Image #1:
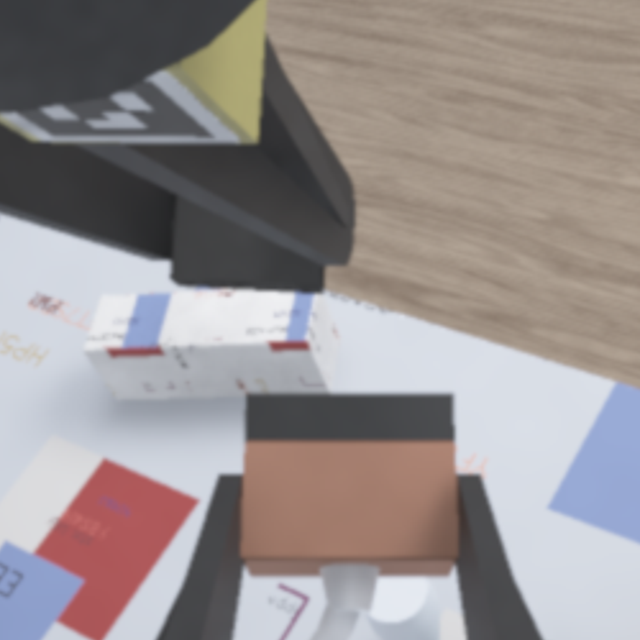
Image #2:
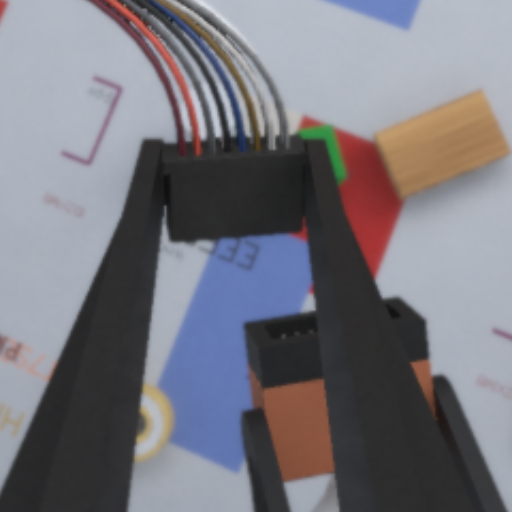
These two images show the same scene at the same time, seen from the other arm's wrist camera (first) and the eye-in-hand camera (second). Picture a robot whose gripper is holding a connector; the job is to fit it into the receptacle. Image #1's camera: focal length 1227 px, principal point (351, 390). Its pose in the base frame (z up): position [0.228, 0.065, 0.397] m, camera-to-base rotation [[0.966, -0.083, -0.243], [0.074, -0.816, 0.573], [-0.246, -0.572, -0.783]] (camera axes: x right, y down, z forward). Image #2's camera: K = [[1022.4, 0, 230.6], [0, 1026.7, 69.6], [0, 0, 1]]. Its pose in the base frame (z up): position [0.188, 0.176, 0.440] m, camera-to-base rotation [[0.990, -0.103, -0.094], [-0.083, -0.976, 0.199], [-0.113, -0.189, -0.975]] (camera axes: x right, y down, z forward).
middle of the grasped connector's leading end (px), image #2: (233, 228)
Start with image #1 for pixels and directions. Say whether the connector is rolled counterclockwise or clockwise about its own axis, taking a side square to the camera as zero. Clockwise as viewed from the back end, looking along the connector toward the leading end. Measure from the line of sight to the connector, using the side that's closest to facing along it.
clockwise
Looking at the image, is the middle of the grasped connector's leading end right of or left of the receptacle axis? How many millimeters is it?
16 mm left
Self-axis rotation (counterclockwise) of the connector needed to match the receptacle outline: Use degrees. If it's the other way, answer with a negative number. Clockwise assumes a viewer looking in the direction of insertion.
2
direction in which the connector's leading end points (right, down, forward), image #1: [-0.06, 1.00, -0.06]
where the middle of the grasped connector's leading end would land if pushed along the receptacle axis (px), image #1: (244, 407)
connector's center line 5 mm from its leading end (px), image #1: (249, 255)
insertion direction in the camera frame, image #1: [0.00, 0.95, -0.32]
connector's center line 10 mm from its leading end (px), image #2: (233, 175)
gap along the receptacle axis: 19 mm
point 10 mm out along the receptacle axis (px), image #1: (349, 344)
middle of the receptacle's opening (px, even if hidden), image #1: (349, 407)
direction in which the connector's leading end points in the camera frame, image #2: [0.00, 0.94, 0.34]
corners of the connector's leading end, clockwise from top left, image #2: (165, 223), (294, 213), (304, 233), (169, 244)
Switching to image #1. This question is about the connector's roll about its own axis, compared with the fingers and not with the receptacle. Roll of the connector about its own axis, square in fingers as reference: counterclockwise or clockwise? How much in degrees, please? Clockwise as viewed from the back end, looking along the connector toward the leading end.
9 degrees counterclockwise
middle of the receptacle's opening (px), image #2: (332, 321)
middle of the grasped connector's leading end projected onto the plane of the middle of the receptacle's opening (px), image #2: (246, 336)
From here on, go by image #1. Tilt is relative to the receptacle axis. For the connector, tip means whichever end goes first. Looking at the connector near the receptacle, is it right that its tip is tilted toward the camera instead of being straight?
No
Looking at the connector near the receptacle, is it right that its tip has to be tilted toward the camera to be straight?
Yes
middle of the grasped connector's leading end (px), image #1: (247, 287)
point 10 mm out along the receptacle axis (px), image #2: (326, 265)
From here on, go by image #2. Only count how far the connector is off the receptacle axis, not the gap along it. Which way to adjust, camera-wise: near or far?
Far.
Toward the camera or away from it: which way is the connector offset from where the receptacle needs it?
Toward
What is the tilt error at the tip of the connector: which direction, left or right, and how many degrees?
Left, 6°
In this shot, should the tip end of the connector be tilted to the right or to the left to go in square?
It should be tilted to the right.
